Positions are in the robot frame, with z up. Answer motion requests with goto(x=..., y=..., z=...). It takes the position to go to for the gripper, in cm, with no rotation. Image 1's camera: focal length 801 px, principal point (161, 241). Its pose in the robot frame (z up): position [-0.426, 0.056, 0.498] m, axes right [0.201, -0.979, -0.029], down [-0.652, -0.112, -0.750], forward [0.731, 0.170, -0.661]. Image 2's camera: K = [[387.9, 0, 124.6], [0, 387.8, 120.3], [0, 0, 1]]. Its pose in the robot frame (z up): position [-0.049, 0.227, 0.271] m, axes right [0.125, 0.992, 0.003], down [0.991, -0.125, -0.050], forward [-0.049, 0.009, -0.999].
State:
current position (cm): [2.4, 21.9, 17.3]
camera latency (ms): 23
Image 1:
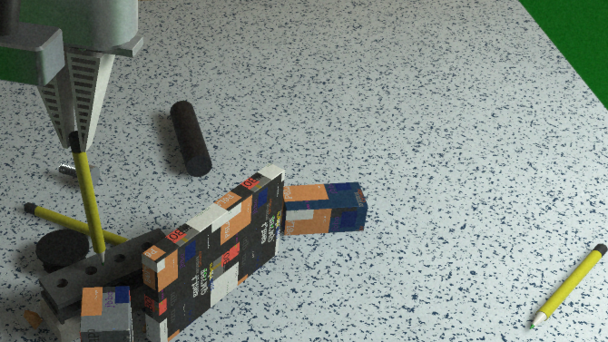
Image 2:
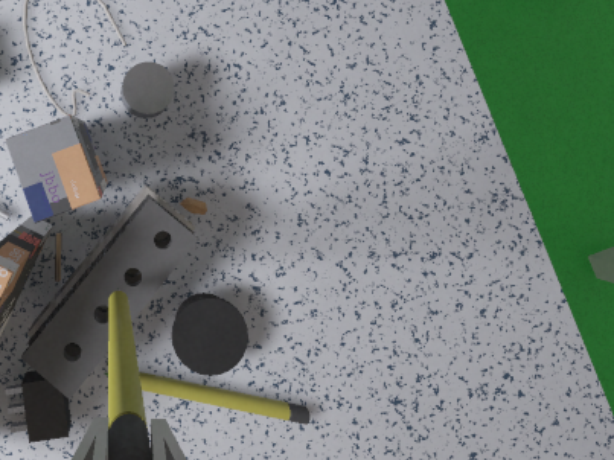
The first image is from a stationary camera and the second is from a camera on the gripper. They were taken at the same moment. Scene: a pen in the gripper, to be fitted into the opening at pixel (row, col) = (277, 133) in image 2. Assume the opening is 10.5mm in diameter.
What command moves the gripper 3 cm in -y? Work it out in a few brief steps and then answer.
Now at [2.4, 21.9, 17.3]
Move by [0.0, -3.0, 0.0]
x: 2.4 + 0.0 = 2.4
y: 21.9 - 3.0 = 18.9
z: 17.3 + 0.0 = 17.3
=> goto(x=2.4, y=18.9, z=17.3)
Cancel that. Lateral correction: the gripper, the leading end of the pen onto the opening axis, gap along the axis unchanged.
goto(x=1.9, y=22.8, z=17.3)
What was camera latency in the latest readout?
23 ms
